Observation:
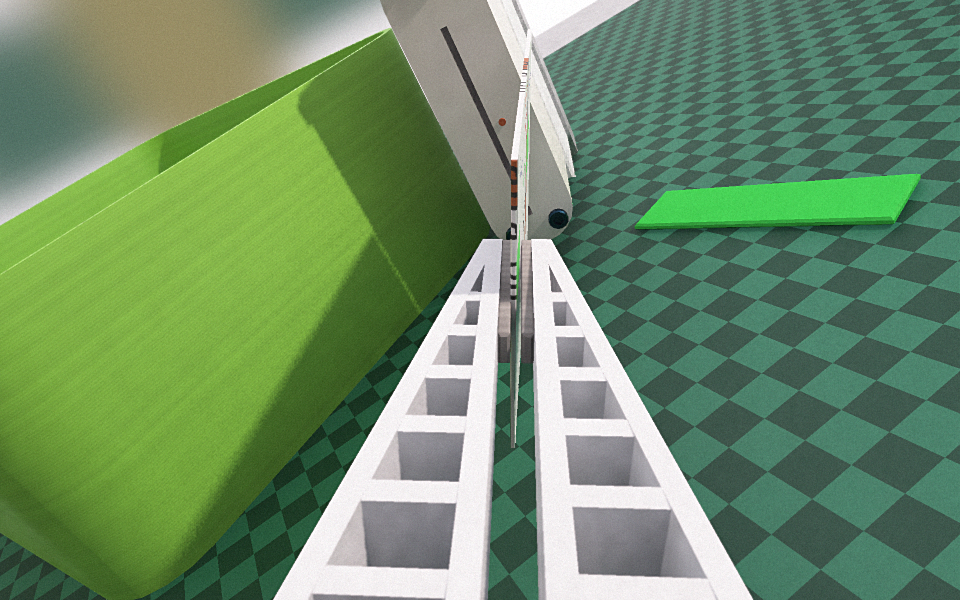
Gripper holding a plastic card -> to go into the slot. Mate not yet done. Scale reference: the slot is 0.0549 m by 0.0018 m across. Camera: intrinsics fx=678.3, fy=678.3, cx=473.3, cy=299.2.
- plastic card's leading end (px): (527, 137)
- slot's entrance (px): (489, 127)
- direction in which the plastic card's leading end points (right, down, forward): [0.09, -0.54, 0.84]
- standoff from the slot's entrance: 3 mm
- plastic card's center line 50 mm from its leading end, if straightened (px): (530, 212)
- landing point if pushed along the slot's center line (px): (527, 134)
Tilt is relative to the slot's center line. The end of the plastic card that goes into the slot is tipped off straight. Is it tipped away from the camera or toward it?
toward
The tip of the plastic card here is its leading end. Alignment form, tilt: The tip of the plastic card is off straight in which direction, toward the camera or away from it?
The tip is off straight by 3° toward the camera.
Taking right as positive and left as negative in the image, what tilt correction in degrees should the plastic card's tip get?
-2°
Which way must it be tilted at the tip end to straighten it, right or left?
left
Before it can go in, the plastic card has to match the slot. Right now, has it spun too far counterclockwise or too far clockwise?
clockwise
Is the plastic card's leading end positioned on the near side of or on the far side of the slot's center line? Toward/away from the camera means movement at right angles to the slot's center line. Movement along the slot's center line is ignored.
far side
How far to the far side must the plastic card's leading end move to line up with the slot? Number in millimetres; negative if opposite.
-1
